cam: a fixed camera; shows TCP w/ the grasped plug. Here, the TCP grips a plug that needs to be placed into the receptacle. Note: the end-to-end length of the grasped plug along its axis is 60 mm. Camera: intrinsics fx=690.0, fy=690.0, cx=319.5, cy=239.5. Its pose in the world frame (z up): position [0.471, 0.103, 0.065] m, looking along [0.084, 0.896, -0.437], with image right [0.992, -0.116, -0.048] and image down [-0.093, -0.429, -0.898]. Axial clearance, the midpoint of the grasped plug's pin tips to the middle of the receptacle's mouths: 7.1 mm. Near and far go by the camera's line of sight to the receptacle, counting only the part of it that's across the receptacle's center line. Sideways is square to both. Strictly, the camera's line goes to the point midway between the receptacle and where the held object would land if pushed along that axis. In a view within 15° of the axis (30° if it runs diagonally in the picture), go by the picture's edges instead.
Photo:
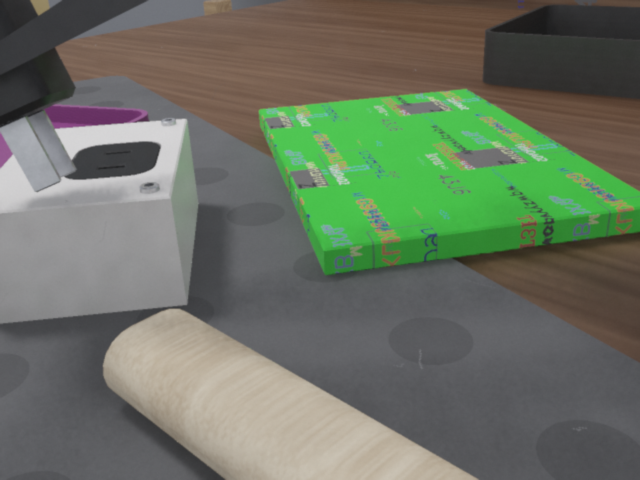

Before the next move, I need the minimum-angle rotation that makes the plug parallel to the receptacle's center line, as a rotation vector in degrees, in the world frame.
[9, 19, 0]
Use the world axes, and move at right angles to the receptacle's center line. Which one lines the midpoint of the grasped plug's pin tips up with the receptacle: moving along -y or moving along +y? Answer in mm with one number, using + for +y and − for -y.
35.1
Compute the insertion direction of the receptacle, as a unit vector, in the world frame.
[0.00, 0.00, -1.00]
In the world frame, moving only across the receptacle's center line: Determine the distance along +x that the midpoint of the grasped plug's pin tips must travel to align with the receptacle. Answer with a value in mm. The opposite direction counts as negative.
6.7
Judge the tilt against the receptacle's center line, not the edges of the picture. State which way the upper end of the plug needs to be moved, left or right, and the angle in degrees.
Right, 16 degrees
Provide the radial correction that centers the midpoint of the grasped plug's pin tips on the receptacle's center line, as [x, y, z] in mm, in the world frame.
[6.7, 35.1, 0.0]
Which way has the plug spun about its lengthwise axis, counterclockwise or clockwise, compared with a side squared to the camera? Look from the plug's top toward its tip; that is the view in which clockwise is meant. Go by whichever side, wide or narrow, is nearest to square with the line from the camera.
Clockwise
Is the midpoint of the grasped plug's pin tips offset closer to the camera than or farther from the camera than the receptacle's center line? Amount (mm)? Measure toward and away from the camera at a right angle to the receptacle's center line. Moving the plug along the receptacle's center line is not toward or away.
32.5 mm closer
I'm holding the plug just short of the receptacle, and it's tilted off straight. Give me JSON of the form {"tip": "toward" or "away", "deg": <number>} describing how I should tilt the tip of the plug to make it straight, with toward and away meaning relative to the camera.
{"tip": "away", "deg": 14}
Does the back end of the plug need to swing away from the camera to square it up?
No
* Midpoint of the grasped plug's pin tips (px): (57, 181)
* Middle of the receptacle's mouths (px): (114, 159)
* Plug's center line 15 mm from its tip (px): (24, 121)
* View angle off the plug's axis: 86°
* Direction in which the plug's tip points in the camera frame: [0.39, 0.87, 0.29]
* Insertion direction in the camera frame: [0.05, 0.90, 0.44]
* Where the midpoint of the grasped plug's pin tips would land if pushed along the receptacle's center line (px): (63, 209)
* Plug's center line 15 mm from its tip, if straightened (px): (42, 118)
